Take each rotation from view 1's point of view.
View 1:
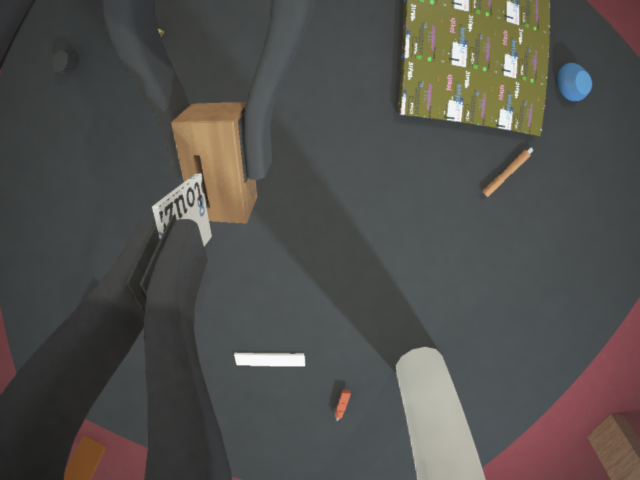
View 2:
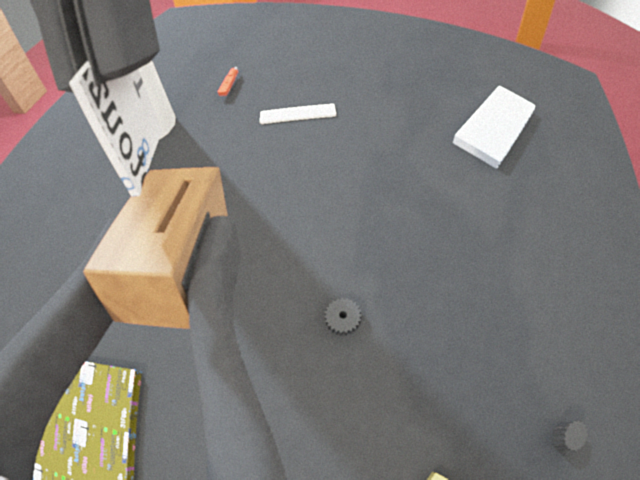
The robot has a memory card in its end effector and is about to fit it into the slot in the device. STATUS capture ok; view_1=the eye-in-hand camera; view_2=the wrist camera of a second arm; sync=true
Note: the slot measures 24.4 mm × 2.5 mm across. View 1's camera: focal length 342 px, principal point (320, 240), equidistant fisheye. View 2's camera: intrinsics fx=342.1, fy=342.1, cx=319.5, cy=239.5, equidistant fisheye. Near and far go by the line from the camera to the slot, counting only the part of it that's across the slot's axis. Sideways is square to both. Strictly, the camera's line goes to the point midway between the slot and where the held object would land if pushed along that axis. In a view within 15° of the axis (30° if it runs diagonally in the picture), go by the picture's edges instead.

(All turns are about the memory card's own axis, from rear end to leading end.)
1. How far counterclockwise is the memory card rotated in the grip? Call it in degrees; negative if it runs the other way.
3
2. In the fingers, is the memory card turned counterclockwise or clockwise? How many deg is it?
3° counterclockwise
